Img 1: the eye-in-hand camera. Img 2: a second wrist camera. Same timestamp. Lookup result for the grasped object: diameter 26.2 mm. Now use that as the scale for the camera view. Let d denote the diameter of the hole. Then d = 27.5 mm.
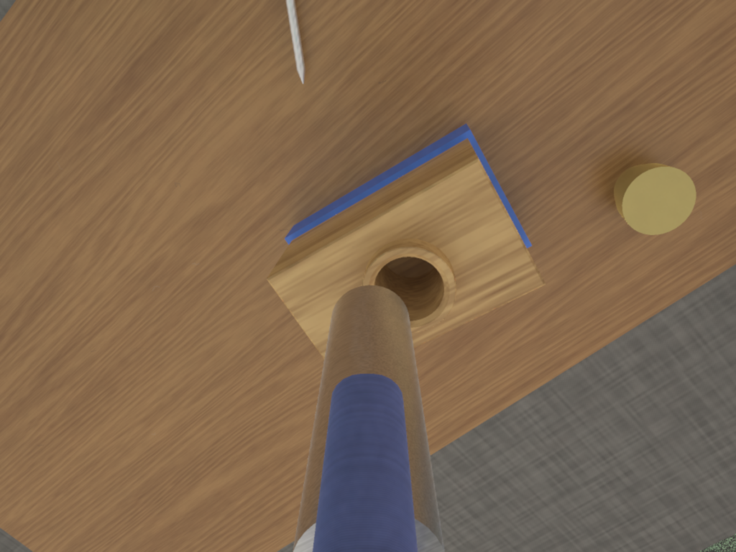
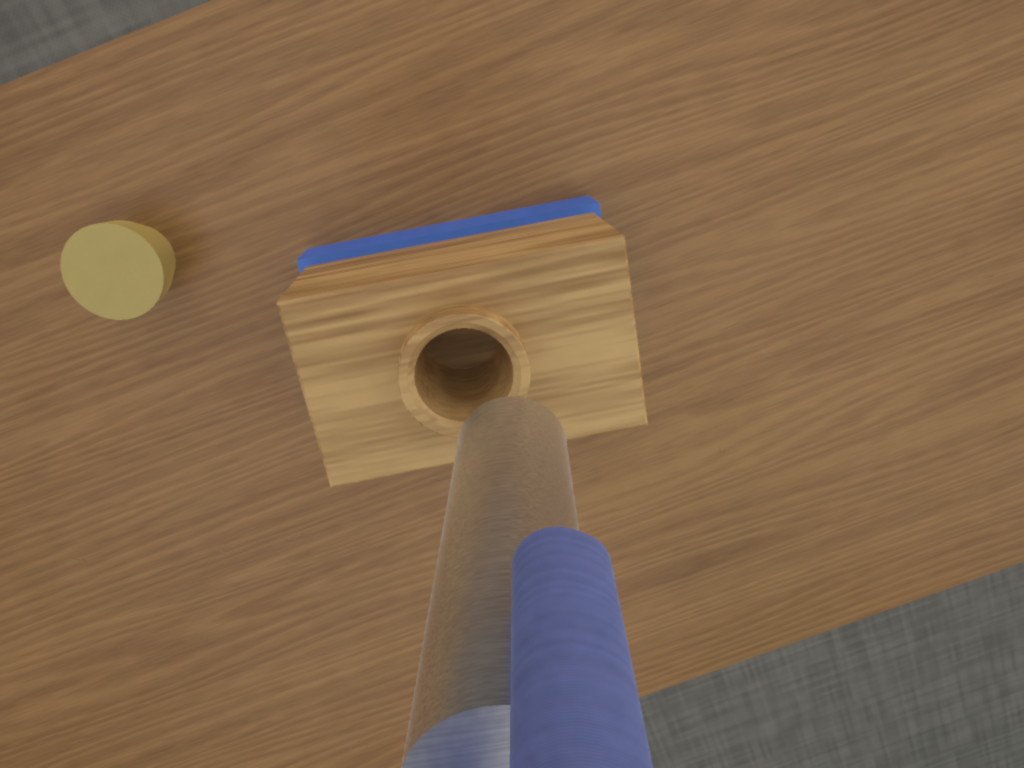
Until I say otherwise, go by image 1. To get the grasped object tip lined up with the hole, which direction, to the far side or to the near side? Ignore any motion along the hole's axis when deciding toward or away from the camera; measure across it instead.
far side
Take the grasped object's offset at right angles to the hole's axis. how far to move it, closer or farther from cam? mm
farther, 1 mm
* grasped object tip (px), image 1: (370, 321)
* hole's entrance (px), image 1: (408, 291)
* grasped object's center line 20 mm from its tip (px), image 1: (370, 349)
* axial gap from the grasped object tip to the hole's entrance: 31 mm
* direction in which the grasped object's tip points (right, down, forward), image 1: [0.00, -0.35, 0.94]
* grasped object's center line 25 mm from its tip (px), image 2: (511, 497)
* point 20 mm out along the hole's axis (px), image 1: (407, 314)
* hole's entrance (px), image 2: (464, 378)
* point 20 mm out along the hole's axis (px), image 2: (466, 405)
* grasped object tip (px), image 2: (512, 446)
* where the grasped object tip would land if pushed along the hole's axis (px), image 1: (376, 284)
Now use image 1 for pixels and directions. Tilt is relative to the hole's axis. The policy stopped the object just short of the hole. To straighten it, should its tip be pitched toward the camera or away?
Its tip should be pitched toward the camera.
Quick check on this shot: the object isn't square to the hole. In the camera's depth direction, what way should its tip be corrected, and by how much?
Toward the camera, 3°
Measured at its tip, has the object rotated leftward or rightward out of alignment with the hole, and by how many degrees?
Leftward, 4°
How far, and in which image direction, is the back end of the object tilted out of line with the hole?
4° to the right
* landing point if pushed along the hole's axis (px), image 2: (503, 400)
